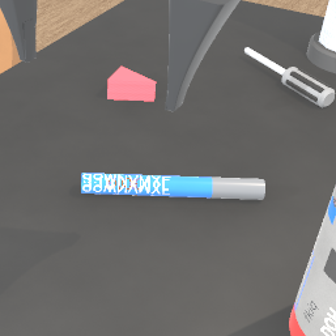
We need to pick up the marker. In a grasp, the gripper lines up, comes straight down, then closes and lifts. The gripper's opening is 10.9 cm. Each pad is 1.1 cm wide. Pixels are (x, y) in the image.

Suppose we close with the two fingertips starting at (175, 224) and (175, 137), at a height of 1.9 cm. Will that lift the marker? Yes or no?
No
